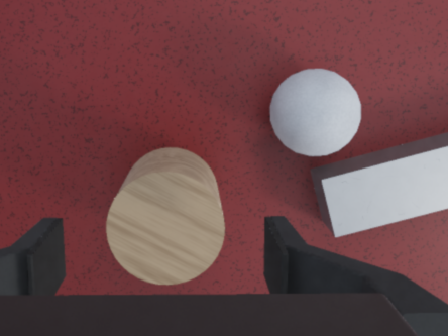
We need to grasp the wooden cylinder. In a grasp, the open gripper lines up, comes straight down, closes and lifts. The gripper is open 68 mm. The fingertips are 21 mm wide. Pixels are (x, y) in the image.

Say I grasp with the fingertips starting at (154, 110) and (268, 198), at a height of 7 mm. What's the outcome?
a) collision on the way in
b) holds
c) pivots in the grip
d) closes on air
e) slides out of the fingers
e
